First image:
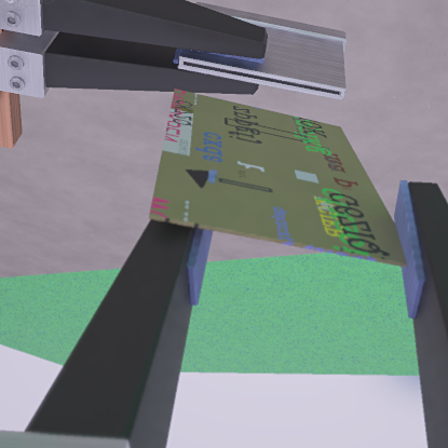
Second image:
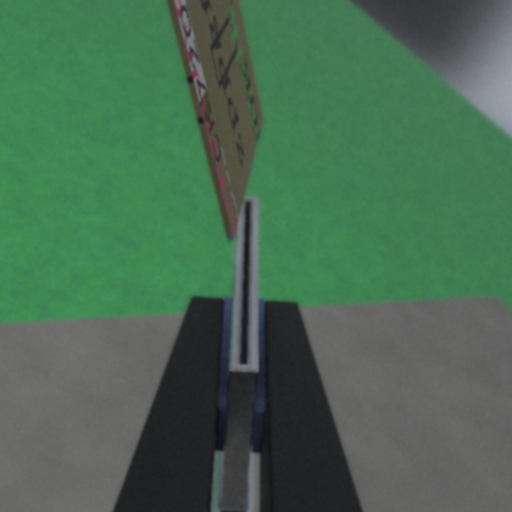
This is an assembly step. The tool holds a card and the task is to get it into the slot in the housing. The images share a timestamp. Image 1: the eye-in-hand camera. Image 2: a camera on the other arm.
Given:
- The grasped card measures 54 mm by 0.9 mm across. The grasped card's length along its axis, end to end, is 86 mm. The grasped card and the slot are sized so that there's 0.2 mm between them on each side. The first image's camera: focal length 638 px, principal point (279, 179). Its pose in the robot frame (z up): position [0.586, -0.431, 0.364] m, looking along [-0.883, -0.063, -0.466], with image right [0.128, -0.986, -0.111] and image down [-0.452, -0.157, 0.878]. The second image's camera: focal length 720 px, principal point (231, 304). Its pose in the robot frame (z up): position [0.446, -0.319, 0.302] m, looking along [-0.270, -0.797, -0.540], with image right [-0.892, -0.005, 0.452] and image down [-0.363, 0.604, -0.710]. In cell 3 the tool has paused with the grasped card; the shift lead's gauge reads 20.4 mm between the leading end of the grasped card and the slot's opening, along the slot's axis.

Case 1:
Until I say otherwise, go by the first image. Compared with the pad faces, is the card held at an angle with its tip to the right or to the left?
left
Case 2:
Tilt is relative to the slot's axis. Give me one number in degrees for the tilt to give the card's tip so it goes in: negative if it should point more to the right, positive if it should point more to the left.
-6°
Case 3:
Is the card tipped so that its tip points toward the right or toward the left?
Its tip points toward the left.
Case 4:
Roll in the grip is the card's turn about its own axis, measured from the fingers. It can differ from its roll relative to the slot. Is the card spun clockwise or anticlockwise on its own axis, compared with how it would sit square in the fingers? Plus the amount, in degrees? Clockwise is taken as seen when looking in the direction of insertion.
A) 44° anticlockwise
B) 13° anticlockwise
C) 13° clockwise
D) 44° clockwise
C
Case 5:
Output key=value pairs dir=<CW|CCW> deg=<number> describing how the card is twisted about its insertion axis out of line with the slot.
dir=CW deg=5
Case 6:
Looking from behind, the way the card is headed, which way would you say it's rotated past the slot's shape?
Clockwise.
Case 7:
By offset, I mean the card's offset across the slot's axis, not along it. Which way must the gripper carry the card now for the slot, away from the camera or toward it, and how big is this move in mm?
Away from the camera, 0.7 mm.
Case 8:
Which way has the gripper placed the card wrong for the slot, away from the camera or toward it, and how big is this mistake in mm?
Toward the camera, 0.7 mm.
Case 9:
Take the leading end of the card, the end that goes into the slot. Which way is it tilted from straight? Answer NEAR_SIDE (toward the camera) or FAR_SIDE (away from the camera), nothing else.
FAR_SIDE
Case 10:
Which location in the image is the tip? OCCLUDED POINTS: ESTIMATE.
(259, 109)
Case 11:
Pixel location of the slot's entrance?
(262, 79)
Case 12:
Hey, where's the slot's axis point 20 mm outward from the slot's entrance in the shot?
(257, 110)
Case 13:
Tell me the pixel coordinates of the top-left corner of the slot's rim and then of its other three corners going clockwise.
(186, 63), (337, 92), (336, 95), (186, 66)
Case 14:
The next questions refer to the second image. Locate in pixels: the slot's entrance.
(246, 268)
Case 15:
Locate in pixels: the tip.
(249, 170)
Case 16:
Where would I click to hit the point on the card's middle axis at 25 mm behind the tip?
(216, 23)
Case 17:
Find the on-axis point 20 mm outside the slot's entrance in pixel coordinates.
(253, 173)
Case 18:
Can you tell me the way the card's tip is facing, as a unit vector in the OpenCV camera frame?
[0.22, 0.83, 0.51]
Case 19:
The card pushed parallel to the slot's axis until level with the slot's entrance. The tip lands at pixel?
(242, 266)
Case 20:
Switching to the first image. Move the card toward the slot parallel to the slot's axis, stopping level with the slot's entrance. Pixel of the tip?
(263, 77)
